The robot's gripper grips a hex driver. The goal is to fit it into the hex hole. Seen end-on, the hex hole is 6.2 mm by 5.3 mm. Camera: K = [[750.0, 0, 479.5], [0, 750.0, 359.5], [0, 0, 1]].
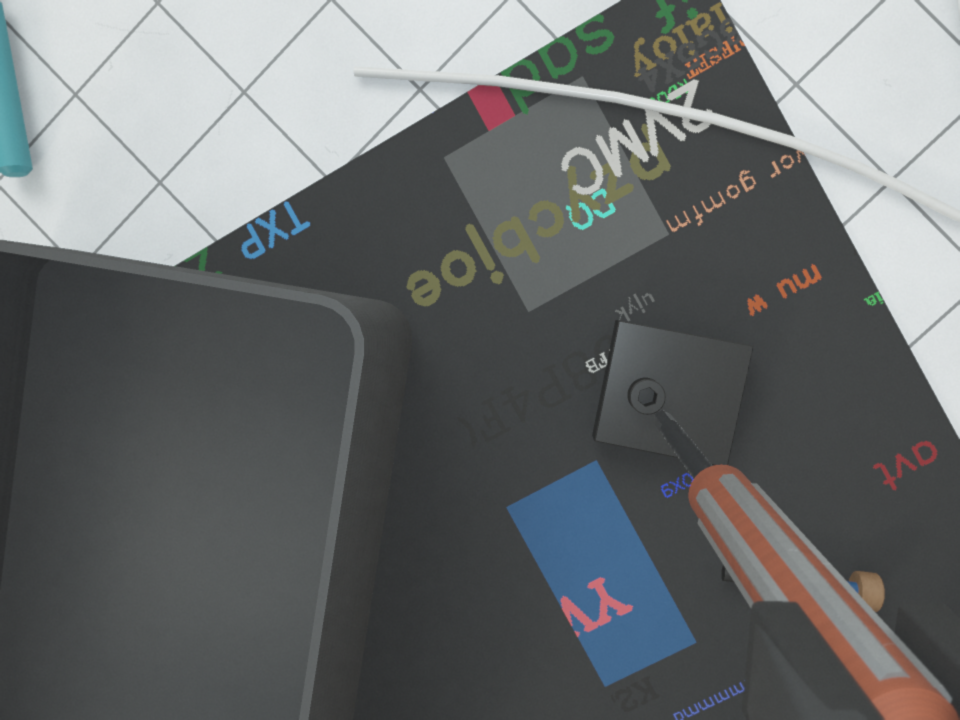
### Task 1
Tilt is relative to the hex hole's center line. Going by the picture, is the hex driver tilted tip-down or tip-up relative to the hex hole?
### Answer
tip-up

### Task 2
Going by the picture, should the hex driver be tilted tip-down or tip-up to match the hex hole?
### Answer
tip-down

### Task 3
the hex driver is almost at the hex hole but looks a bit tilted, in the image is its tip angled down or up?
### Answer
its tip is angled up.

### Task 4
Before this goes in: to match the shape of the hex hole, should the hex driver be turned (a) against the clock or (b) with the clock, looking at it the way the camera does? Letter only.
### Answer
b

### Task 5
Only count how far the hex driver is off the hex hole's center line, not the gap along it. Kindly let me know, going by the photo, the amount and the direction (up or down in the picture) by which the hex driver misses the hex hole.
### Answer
Down, 3.5 mm

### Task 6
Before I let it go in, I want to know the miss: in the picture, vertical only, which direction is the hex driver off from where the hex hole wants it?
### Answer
Down

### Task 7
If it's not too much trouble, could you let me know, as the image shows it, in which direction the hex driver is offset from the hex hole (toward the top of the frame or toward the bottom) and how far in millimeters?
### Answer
Toward the bottom of the frame, 3.5 mm

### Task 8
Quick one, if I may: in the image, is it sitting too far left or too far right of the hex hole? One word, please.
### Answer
right

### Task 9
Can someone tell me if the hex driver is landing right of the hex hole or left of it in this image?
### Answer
It's landing right of it.

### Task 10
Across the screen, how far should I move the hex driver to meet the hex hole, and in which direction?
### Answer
0.9 mm to the left

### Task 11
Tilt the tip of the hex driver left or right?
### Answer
Right
